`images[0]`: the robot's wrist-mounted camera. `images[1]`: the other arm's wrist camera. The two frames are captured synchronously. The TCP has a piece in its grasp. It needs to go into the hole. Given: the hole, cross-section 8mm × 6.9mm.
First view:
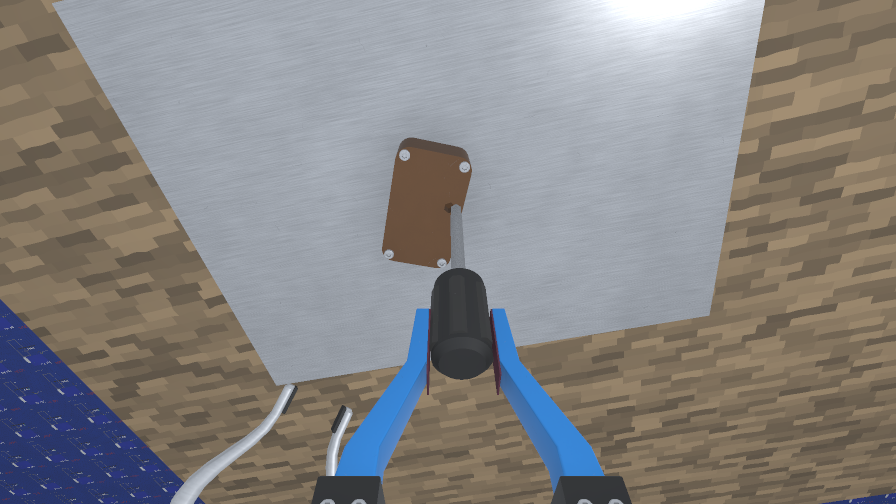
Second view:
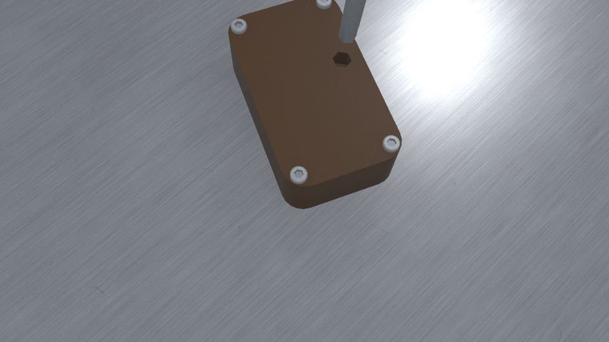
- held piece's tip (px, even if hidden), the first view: (455, 208)
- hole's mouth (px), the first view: (449, 207)
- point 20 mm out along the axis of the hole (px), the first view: (450, 220)
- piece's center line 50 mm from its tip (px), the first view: (457, 252)
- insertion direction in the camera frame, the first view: [-0.02, -0.50, 0.87]
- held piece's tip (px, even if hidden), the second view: (347, 36)
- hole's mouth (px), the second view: (342, 59)
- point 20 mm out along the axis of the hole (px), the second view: (346, 30)
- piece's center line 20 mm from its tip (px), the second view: (353, 9)
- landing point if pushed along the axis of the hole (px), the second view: (345, 49)
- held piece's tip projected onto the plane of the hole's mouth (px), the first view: (455, 203)

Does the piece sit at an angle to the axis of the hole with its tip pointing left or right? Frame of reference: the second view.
left

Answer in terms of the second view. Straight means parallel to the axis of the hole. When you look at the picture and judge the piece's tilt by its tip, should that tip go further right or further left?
The tip should go further right.

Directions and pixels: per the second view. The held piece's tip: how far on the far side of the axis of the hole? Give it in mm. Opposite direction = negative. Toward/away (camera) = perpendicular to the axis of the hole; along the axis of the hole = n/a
+4.9

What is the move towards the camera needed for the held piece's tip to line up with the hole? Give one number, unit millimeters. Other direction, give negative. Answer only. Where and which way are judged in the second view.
+4.9

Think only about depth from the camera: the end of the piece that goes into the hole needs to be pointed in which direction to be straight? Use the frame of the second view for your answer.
Toward the camera

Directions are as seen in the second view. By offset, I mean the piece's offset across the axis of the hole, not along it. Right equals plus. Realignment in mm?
-0.6 mm

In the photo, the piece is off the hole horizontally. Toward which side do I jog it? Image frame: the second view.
The left side

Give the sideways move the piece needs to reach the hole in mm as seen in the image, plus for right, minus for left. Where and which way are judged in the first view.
-4.0 mm
